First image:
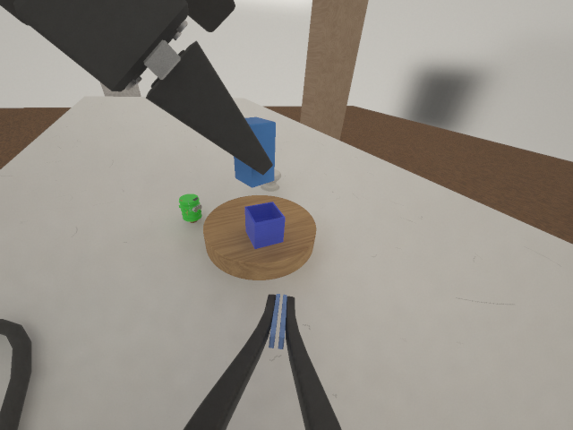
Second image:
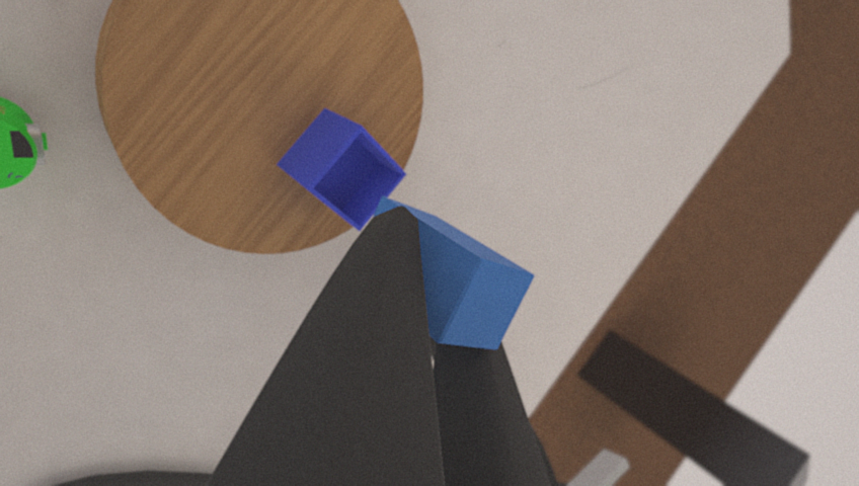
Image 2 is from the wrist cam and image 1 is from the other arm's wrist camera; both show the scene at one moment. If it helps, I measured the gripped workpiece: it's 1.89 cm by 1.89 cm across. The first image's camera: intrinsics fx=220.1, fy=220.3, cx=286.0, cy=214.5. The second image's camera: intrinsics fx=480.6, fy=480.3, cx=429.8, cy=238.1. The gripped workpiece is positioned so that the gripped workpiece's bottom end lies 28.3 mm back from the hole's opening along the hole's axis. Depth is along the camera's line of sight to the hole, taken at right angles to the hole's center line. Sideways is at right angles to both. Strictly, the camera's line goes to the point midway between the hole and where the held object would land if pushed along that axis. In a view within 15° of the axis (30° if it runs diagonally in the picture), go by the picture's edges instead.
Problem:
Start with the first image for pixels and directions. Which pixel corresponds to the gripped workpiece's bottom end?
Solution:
(254, 180)
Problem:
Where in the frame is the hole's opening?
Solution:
(264, 212)
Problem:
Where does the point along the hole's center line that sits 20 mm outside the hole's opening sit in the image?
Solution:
(265, 189)
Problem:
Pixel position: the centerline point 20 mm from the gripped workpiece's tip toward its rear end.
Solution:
(254, 151)
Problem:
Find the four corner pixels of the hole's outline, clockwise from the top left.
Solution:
(246, 207), (272, 202), (282, 216), (255, 222)
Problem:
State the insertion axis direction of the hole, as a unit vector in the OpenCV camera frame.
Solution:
[-0.07, 0.82, 0.56]
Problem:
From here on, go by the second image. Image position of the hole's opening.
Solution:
(360, 181)
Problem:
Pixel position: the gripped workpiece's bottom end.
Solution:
(394, 237)
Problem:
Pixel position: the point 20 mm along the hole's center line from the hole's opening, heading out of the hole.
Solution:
(395, 204)
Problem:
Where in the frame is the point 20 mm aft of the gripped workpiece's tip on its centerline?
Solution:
(438, 270)
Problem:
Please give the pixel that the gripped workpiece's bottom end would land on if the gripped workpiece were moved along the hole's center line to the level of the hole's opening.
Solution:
(344, 201)
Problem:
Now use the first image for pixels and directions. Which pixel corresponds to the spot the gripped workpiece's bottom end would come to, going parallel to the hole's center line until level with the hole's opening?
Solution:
(255, 213)
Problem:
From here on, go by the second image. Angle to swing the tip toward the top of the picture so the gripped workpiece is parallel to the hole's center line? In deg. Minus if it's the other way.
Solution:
0
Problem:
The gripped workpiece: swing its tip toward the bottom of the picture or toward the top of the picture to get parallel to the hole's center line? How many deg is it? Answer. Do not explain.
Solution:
0°
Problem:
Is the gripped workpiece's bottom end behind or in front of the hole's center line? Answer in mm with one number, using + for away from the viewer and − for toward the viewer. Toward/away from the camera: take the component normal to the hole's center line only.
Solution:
-0.6
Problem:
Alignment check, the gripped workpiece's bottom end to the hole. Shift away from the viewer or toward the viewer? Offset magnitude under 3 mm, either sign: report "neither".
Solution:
neither
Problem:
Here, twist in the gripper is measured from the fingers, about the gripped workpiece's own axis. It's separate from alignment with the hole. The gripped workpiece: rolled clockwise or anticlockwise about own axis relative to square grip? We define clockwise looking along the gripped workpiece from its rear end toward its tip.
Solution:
Anticlockwise
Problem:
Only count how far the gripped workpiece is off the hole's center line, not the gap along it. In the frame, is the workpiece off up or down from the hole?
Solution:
down
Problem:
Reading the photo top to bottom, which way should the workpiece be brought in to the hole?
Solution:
Toward the top
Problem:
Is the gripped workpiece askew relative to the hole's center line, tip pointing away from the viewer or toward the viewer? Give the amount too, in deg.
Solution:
2° away
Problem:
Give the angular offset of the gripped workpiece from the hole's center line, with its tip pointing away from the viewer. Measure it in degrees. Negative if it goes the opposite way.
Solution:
2
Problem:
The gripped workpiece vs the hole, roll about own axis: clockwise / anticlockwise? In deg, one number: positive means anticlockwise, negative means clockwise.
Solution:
19
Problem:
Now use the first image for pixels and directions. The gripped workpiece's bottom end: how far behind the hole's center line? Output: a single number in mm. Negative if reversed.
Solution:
-2.8
